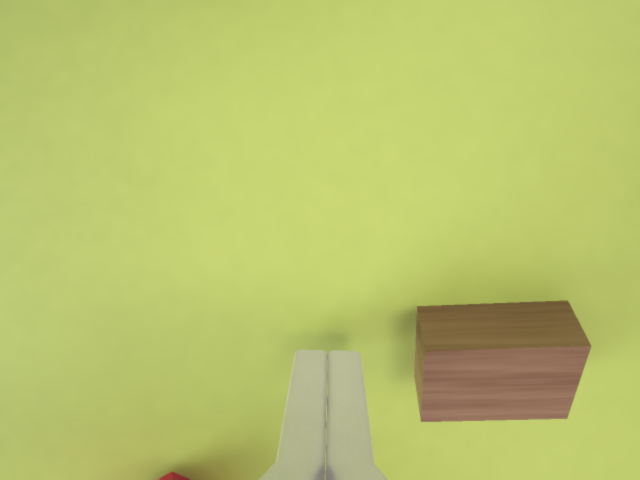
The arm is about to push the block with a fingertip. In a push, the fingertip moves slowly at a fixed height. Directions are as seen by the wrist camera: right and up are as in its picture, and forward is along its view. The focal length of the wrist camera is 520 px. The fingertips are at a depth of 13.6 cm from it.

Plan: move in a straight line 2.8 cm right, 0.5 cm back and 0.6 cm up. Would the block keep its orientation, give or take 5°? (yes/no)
no

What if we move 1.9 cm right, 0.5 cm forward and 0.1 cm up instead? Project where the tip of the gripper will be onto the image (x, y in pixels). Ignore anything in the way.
(399, 355)

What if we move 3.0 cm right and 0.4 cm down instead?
(444, 376)
